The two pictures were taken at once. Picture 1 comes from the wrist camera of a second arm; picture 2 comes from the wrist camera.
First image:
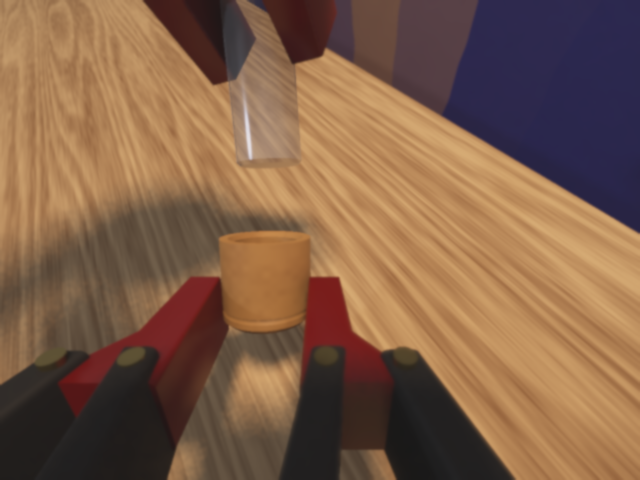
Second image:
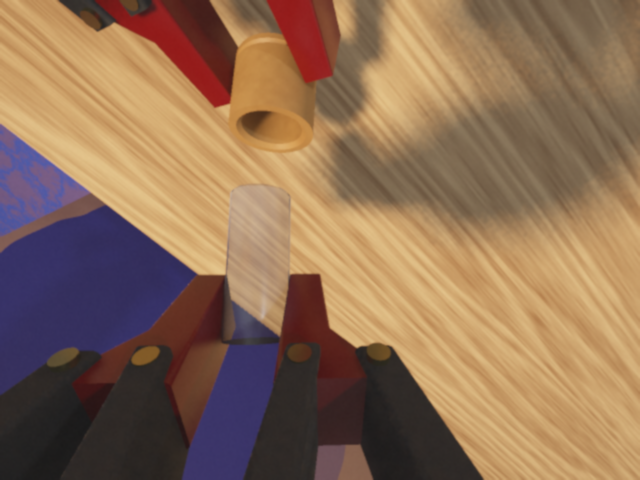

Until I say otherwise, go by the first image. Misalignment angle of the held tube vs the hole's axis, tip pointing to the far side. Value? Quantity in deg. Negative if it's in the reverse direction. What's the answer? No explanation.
-1

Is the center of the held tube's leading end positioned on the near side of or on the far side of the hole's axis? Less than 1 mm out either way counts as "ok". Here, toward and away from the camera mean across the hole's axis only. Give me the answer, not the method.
ok

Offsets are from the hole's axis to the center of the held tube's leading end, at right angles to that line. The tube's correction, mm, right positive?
-2 mm

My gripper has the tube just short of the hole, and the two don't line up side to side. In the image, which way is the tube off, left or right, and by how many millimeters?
Right, 2 mm

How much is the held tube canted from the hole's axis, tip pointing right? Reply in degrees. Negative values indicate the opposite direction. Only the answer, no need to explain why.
3

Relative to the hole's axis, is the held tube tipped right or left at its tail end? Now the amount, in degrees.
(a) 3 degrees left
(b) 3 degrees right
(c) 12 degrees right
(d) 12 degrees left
a
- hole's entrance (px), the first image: [266, 236]
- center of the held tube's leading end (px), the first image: [270, 165]
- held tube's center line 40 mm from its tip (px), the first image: [257, 13]
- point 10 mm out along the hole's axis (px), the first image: [265, 203]
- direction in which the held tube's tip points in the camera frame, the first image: [0.06, 0.98, 0.17]
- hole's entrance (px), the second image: [271, 132]
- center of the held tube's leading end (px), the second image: [261, 194]
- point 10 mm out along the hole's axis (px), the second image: [269, 160]
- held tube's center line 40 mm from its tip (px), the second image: [256, 325]
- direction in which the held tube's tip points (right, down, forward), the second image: [-0.01, -0.98, 0.21]
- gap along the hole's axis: 21 mm
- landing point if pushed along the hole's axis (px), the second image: [266, 133]
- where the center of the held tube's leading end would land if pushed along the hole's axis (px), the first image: [272, 236]

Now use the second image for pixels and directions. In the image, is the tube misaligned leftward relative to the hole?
Yes

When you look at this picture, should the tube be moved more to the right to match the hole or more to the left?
right

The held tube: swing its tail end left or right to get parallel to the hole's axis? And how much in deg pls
left, 3 degrees

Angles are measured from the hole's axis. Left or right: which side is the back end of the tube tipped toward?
Right
